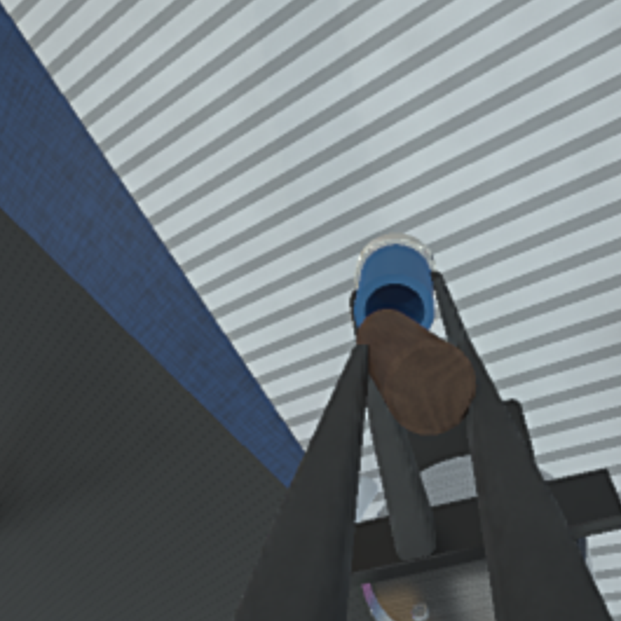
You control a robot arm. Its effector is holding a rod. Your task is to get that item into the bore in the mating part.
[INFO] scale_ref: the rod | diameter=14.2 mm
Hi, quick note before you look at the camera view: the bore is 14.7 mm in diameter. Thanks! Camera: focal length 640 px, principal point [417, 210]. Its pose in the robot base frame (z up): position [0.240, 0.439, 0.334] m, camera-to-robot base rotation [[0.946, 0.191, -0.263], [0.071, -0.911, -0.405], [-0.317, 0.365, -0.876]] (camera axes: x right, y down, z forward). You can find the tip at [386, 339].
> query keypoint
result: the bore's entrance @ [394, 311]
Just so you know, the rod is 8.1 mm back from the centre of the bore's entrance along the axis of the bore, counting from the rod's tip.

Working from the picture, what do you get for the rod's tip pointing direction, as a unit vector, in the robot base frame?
[-0.41, -0.47, -0.78]
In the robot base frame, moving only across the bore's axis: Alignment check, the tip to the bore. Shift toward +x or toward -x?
+x
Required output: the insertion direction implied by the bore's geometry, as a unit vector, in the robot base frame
[-0.32, -0.15, -0.94]
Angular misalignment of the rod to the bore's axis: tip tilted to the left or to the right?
Left
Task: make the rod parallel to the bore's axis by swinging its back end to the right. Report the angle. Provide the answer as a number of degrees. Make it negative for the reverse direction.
-8
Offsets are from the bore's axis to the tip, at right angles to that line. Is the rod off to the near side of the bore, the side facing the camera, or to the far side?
far
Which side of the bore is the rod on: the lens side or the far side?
the far side
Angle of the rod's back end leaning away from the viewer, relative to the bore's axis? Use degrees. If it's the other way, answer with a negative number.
-20
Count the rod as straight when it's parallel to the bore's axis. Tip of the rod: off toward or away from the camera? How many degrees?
Away, 20°
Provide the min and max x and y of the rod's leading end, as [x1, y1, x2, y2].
[359, 313, 412, 366]
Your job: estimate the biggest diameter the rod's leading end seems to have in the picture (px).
54 px
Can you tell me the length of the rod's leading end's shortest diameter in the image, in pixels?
52 px
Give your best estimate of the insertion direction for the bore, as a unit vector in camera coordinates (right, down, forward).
[-0.02, -0.27, 0.96]
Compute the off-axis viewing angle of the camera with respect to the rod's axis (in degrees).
11 degrees
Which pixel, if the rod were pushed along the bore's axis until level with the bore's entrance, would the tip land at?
[387, 324]
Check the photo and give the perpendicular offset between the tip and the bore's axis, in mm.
3.9 mm
